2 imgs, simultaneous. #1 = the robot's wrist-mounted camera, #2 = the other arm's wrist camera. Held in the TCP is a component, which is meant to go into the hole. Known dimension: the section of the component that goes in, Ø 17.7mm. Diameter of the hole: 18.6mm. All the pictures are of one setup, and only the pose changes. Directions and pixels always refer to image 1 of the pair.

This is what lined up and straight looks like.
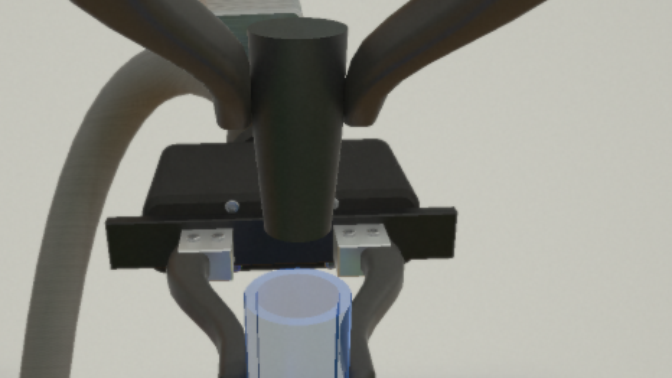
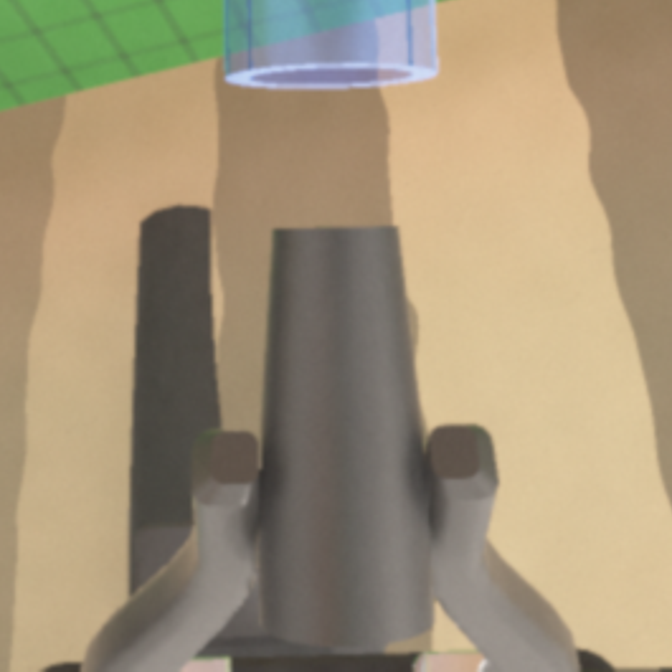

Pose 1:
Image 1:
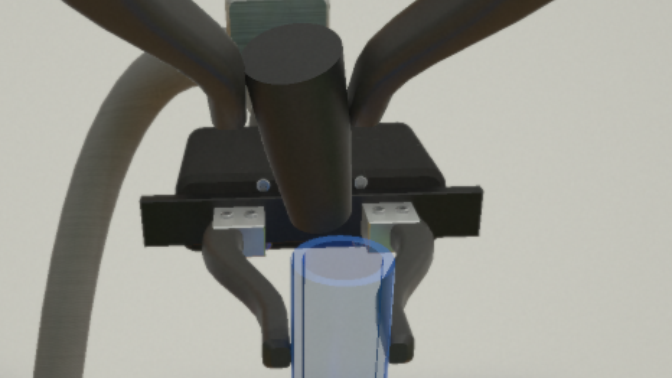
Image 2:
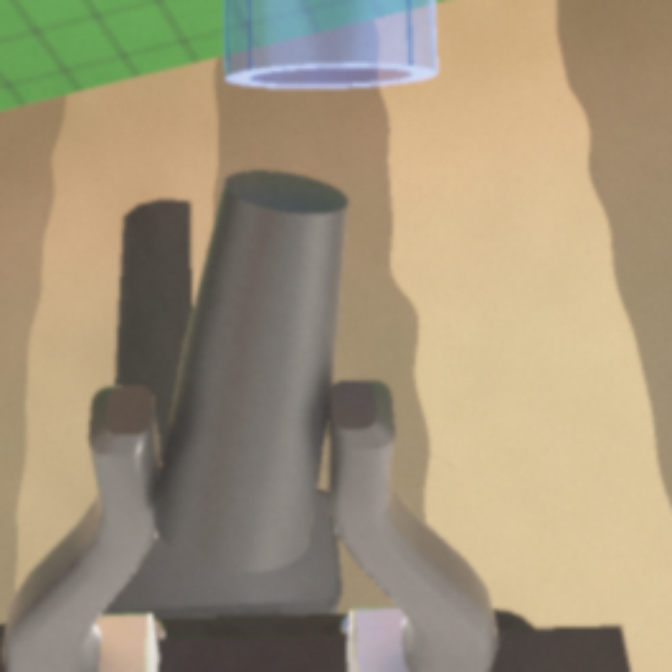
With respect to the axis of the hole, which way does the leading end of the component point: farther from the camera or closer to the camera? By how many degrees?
farther, 21°
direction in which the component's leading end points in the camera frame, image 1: [0.16, 0.66, 0.74]

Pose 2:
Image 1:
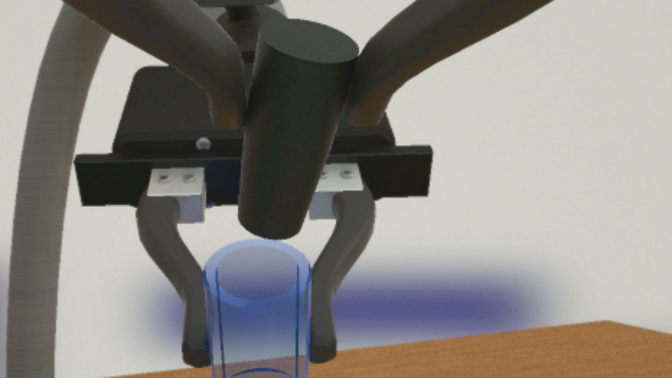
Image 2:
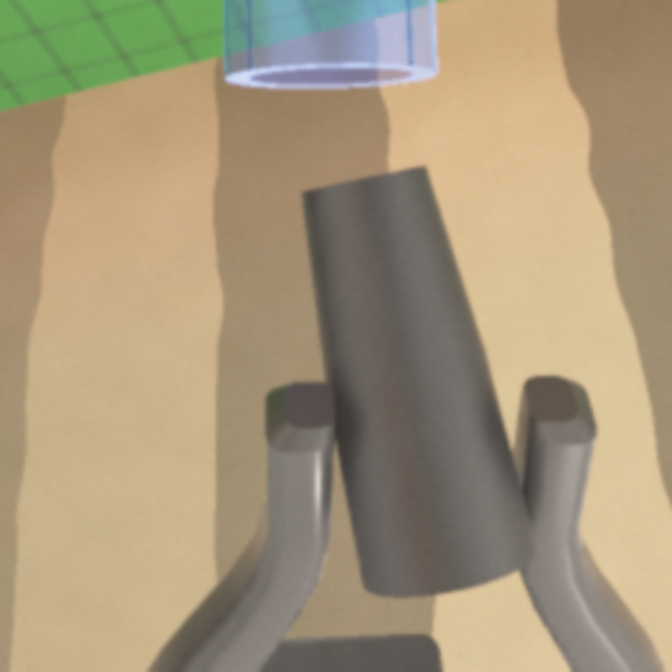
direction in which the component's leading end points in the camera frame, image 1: [-0.19, 0.78, 0.60]

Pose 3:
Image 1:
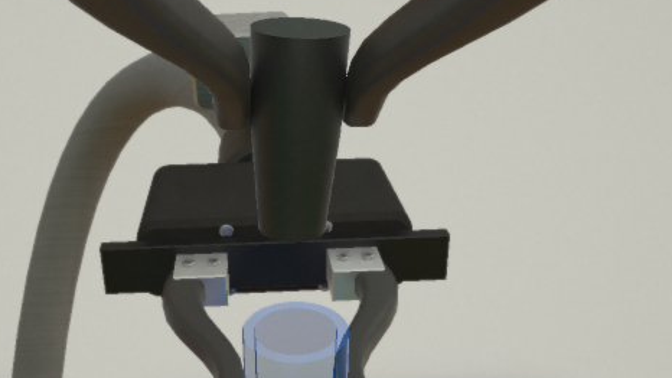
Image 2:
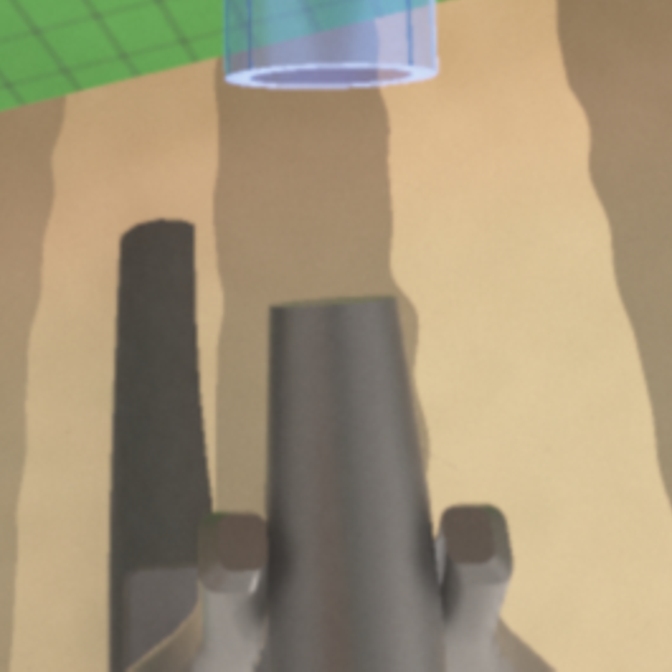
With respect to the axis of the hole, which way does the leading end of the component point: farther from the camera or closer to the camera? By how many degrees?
0°
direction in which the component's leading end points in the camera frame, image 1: [-0.04, 0.89, 0.46]

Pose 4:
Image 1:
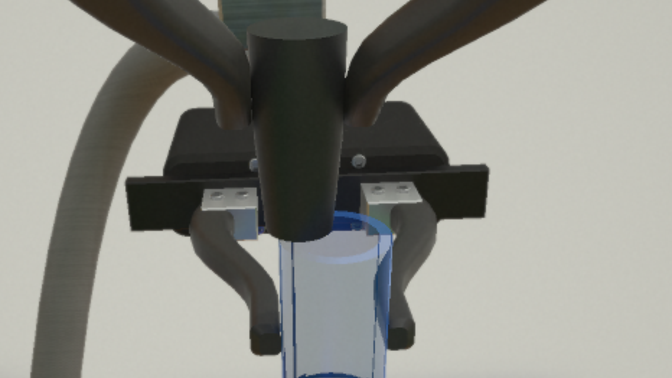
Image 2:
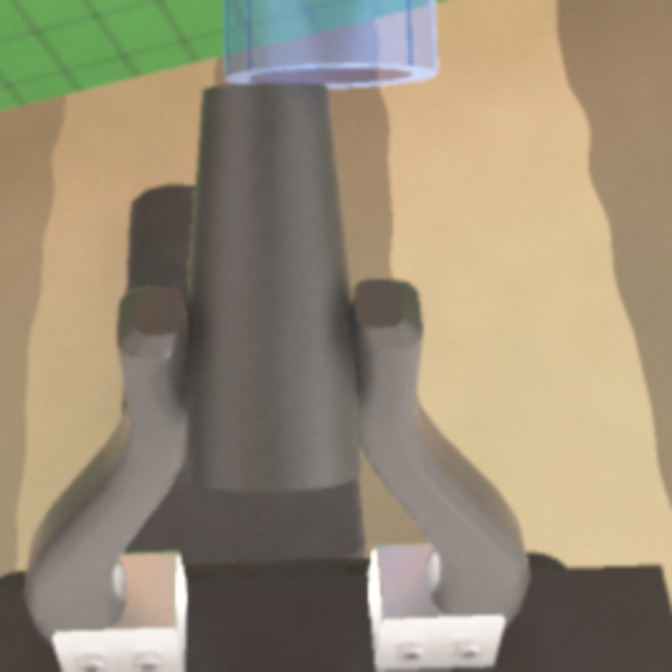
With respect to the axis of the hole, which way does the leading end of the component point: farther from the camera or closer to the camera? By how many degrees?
0°
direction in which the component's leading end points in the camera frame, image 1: [0.02, 0.88, 0.47]
